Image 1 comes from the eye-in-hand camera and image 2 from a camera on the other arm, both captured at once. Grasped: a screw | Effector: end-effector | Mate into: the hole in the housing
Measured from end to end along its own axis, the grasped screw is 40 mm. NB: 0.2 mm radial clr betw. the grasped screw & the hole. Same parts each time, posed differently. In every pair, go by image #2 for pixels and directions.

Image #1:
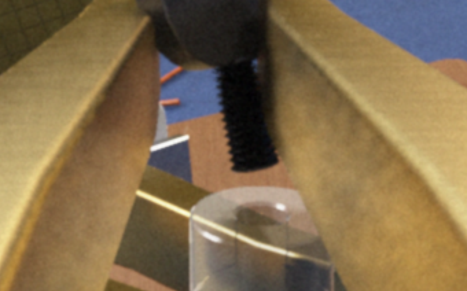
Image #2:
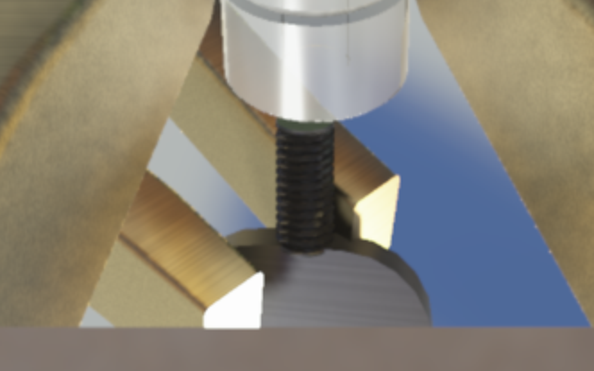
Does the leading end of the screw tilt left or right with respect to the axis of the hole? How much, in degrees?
0.7 deg right

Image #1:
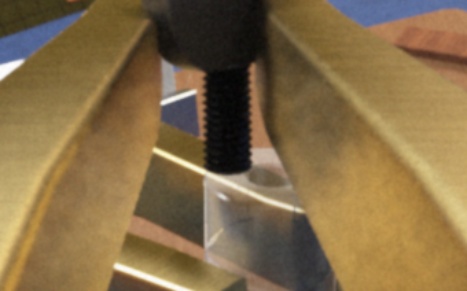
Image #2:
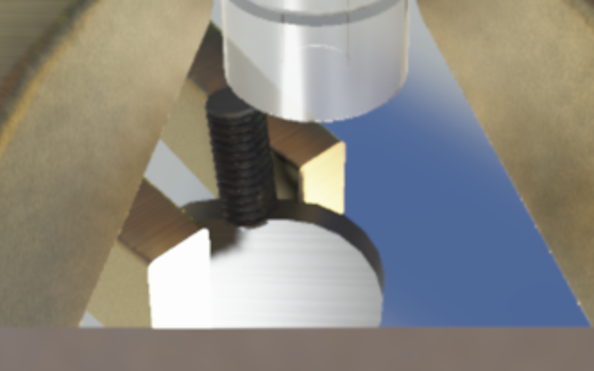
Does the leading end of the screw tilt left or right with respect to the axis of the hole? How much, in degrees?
5.2 deg left

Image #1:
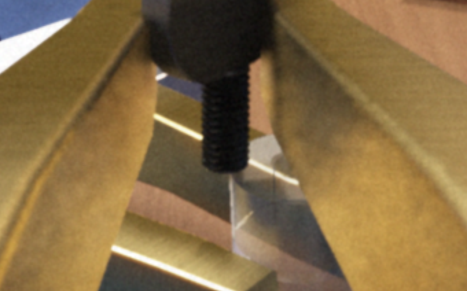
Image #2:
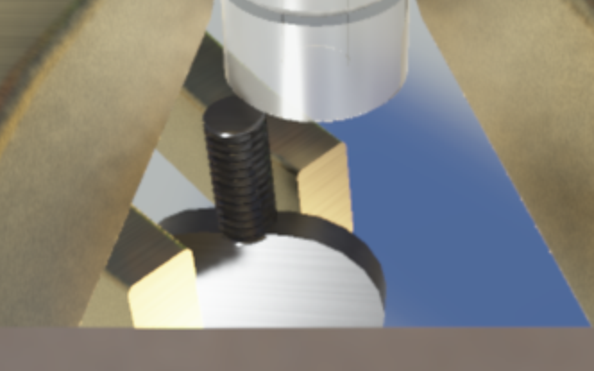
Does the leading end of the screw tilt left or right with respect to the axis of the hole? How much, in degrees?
4.0 deg left

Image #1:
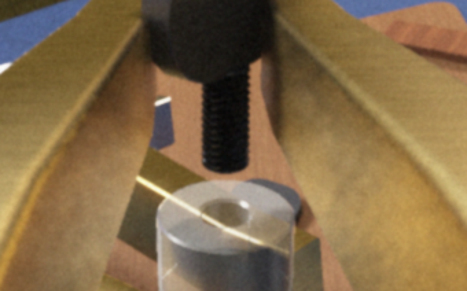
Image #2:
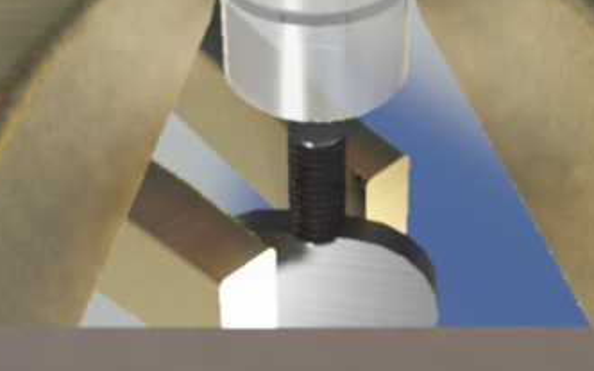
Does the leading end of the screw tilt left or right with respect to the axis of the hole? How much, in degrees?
0.0 deg
